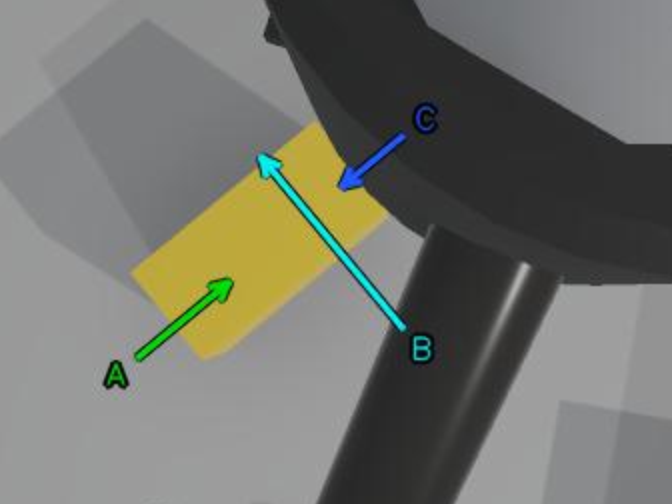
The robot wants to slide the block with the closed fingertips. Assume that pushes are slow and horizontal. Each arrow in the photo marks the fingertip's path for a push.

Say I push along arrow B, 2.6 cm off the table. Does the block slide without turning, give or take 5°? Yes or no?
No
